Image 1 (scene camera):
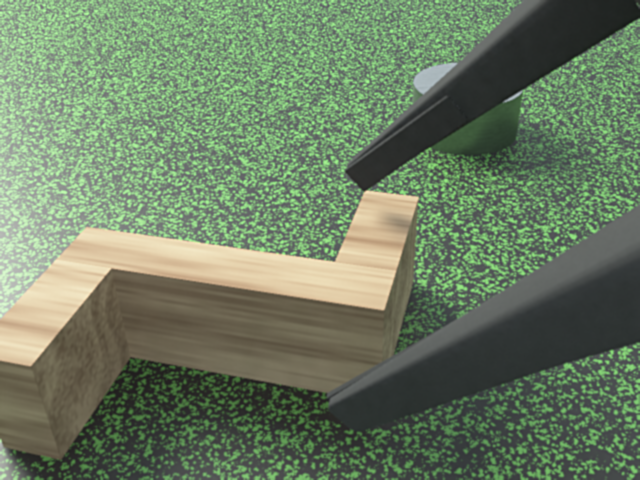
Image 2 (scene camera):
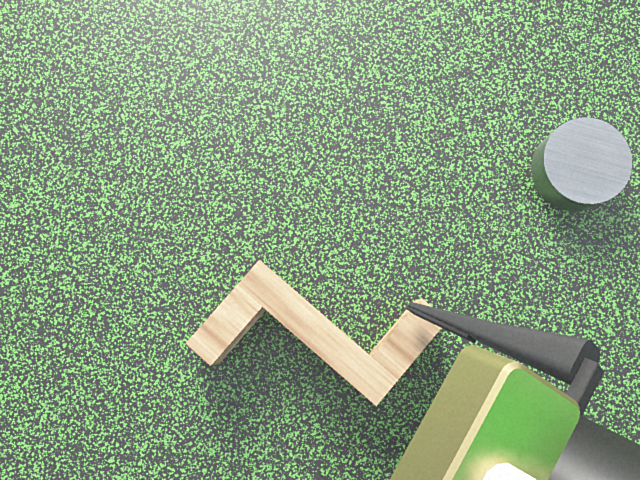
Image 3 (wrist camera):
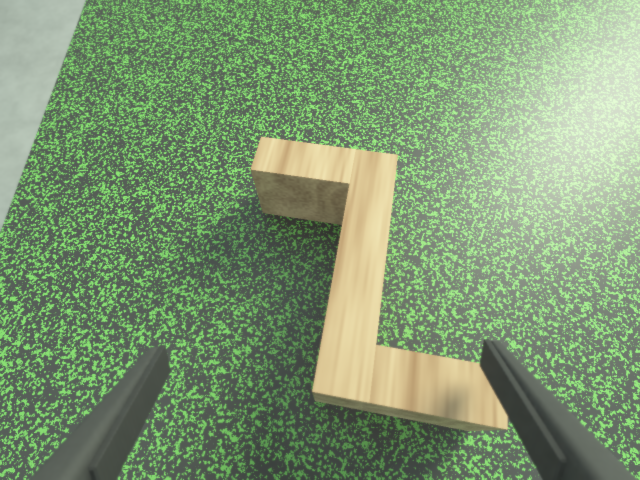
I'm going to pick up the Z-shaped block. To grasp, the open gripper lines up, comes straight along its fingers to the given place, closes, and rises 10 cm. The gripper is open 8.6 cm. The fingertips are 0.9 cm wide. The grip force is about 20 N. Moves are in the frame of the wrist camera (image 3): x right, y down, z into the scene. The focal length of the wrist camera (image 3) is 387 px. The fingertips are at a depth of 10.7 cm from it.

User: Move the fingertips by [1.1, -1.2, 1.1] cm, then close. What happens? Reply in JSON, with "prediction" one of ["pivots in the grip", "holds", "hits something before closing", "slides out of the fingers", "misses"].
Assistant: {"prediction": "misses"}

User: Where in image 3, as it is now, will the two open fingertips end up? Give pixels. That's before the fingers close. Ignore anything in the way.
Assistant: [217, 306] and [500, 301]

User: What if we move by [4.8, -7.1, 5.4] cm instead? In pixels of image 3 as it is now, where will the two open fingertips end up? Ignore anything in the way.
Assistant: [333, 146] and [541, 141]

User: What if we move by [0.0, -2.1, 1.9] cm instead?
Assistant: [191, 275] and [456, 270]
